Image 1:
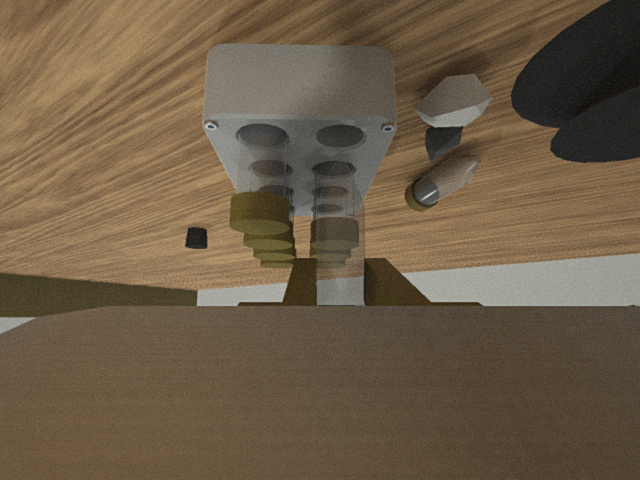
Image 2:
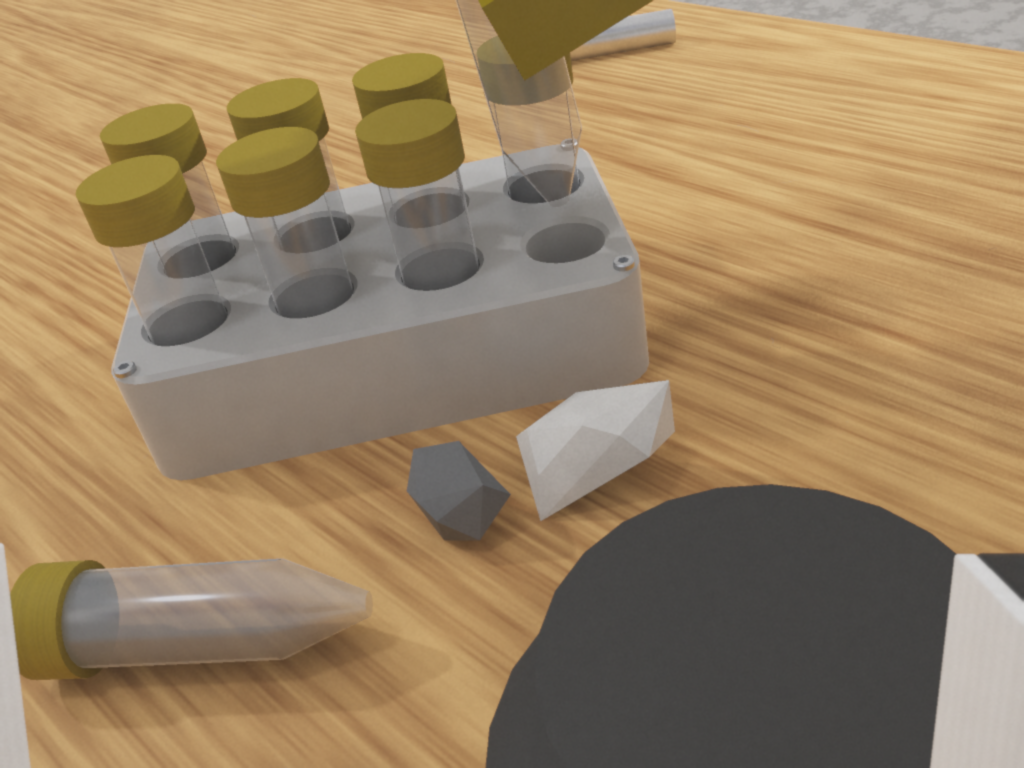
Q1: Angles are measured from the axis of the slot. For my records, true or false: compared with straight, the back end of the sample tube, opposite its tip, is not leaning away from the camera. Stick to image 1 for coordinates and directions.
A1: False
